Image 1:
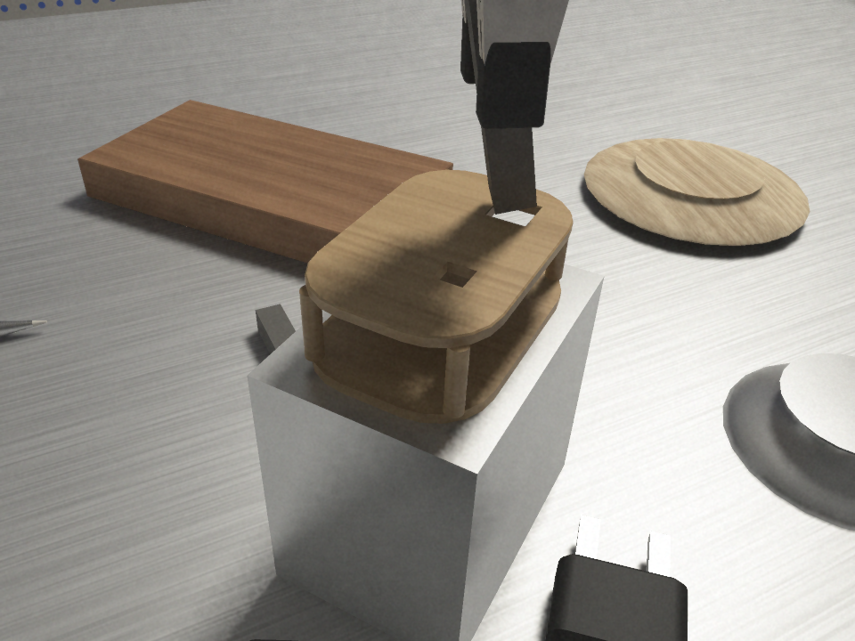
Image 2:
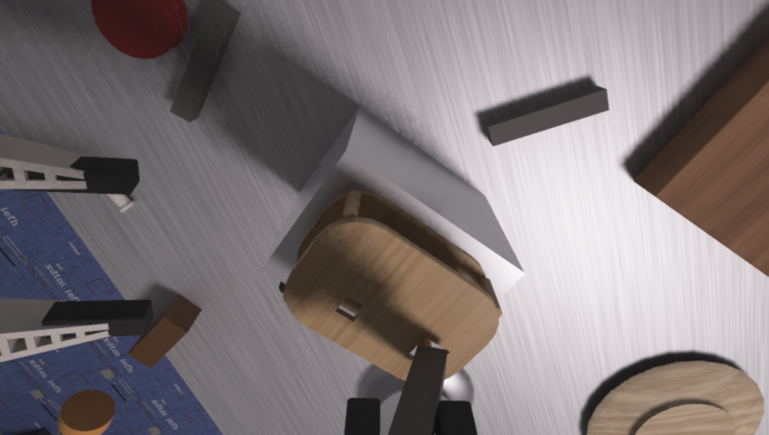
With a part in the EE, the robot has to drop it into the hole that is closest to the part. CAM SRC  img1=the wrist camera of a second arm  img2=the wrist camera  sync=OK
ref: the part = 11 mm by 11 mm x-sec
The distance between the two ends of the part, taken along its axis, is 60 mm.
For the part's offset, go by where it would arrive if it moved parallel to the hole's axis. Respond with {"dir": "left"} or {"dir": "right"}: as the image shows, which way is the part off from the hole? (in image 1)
{"dir": "left"}

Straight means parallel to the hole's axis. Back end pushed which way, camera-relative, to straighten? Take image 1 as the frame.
Away from the camera.

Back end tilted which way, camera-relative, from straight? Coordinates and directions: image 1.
Toward the camera.

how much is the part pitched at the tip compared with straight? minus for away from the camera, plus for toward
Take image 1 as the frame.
-16°

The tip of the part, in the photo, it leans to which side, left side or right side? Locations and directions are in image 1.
right

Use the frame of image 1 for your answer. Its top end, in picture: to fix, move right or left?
right

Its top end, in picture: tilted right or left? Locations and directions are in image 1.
left

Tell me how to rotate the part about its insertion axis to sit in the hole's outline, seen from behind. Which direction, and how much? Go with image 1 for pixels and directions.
Clockwise, 34 degrees

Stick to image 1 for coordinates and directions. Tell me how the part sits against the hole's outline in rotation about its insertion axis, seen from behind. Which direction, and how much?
Counterclockwise, 34 degrees

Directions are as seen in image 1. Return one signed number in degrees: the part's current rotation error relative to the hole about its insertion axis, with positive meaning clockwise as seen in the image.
-34

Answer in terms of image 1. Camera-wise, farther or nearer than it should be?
Farther

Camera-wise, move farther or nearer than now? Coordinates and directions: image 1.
Nearer
